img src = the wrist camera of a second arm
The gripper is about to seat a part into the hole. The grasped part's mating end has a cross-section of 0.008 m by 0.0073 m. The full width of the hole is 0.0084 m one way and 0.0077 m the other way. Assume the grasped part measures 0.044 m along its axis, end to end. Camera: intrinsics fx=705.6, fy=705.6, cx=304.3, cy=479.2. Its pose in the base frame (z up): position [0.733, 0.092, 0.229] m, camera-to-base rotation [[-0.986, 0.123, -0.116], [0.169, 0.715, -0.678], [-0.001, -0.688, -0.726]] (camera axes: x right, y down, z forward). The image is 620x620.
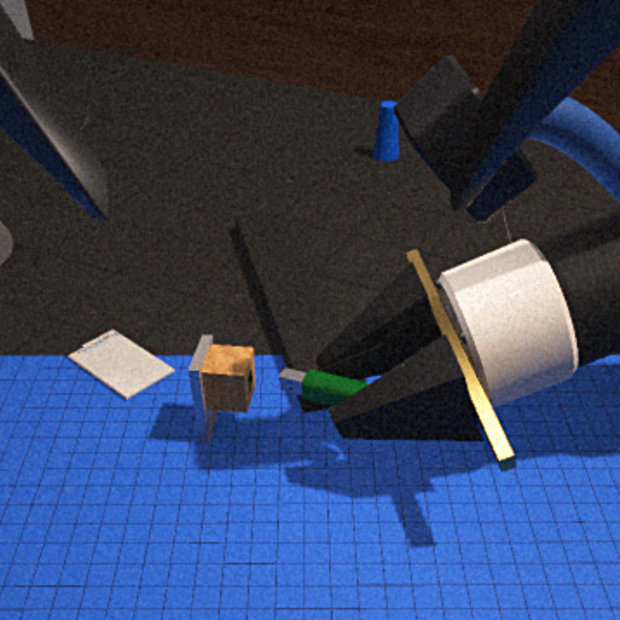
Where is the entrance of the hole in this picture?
(250,380)

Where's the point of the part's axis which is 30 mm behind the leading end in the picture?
(344,393)

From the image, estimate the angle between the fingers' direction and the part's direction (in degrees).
38°

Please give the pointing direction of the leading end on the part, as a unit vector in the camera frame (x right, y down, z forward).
[-0.89, -0.28, 0.35]

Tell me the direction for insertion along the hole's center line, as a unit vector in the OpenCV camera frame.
[-0.99, -0.10, 0.09]

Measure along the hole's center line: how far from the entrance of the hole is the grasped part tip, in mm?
14.9 mm

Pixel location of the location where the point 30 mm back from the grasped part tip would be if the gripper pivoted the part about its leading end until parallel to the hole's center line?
(350,383)

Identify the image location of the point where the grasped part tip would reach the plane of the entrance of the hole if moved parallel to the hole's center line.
(249,374)

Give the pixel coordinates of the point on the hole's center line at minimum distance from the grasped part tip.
(283,383)

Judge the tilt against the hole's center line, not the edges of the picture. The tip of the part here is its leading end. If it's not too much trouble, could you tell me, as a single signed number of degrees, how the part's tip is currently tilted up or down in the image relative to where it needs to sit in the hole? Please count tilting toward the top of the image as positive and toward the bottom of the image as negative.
+8°

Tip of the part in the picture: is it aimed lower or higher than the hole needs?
higher

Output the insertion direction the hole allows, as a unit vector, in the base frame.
[0.95, -0.30, 0.00]

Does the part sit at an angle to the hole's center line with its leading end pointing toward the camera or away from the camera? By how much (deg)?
away, 17°

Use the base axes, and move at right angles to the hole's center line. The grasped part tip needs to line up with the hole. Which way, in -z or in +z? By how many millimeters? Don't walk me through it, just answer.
-z, 3.1 mm

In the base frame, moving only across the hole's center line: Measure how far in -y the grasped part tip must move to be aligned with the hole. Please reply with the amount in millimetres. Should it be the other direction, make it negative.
-0.1

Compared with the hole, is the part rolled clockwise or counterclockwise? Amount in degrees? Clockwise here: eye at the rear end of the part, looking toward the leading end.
Hard to tell from this view: somewhere between 1° clockwise and 43° counterclockwise. I'd look again from closer, or from another side.

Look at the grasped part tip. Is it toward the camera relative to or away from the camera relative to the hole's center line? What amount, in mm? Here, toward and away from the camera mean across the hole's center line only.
Unclear from this view: somewhere between 10.0 mm toward and 8.0 mm away. A closer look or another angle would help.

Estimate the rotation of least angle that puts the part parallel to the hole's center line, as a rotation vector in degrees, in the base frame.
[-1, -4, 19]

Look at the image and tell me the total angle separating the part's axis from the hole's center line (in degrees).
19°
